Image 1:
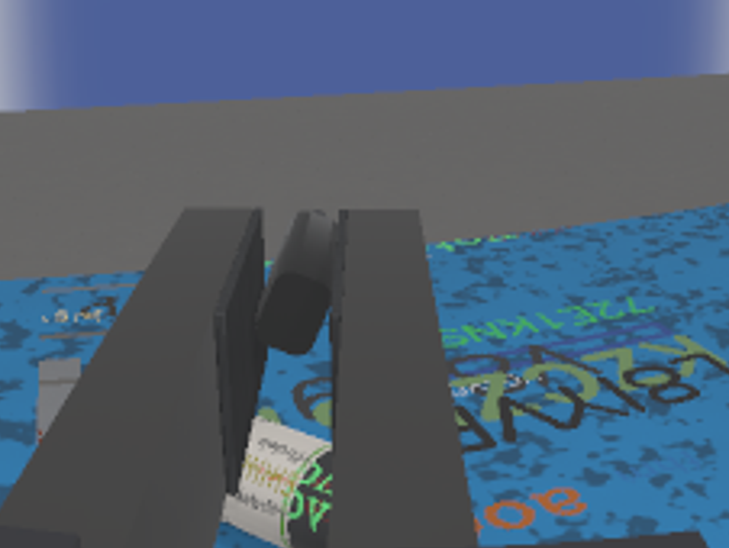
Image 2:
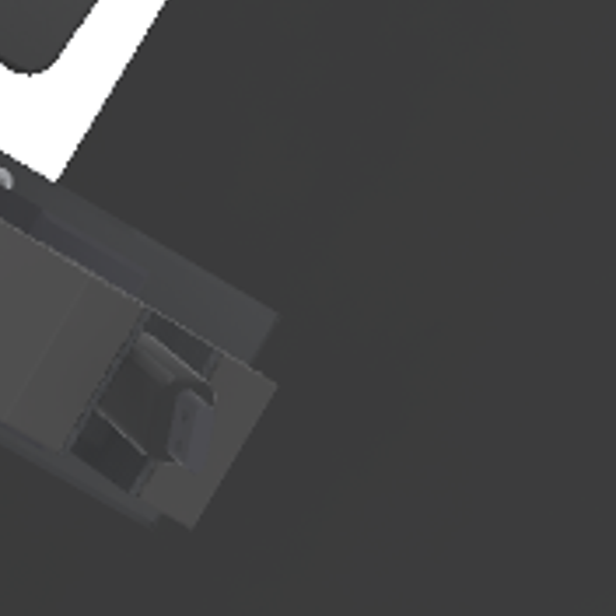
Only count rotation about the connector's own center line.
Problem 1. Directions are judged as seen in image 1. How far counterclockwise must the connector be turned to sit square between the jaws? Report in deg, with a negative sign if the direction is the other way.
22
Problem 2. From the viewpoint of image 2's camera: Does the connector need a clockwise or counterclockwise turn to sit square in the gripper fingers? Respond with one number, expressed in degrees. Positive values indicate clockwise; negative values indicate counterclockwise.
22
